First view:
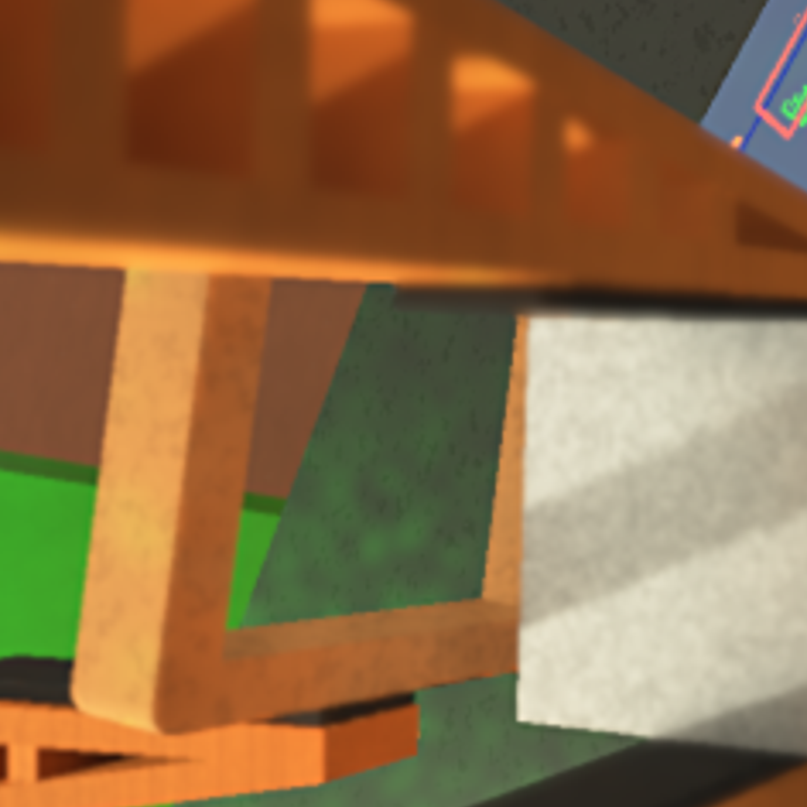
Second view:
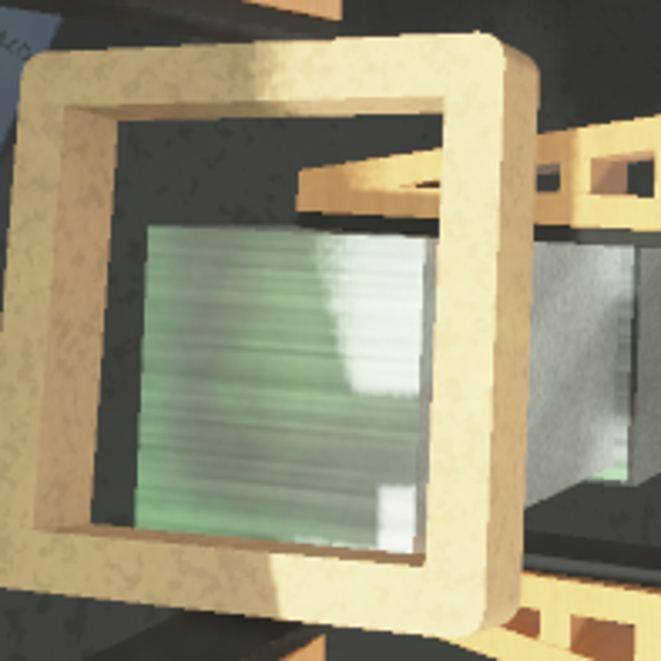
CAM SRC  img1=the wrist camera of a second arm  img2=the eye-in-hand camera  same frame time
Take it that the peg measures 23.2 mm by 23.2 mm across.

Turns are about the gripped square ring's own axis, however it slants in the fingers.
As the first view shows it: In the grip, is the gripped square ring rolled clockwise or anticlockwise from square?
Clockwise

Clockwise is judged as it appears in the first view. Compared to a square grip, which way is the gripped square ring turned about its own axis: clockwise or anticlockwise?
Clockwise
